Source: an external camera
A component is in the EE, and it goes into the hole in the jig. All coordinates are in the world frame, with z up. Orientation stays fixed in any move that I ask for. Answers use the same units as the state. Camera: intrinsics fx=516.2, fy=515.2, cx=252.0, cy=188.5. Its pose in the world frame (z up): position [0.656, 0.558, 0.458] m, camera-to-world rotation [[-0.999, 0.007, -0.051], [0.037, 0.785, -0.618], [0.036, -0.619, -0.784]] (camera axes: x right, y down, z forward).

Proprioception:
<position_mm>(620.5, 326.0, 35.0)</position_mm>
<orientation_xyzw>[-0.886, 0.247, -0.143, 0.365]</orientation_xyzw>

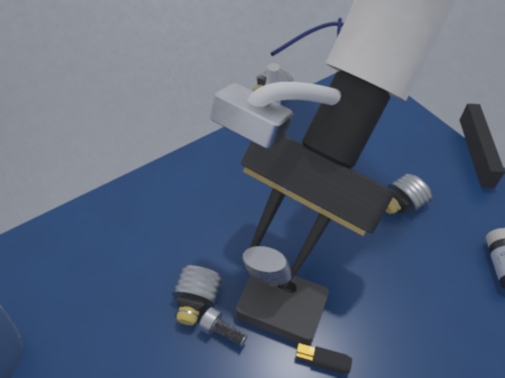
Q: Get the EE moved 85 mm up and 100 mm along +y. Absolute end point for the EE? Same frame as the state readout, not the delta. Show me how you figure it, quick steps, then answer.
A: Now at (620.5, 326.0, 35.0)
Move by (0.0, 100.0, 85.0)
x: 620.5 + 0.0 = 620.5
y: 326.0 + 100.0 = 426.0
z: 35.0 + 85.0 = 120.0
Answer: (620.5, 426.0, 120.0)
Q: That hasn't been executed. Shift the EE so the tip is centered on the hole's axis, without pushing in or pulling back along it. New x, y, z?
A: (607.4, 330.4, 35.0)
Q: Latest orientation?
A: [-0.886, 0.247, -0.143, 0.365]
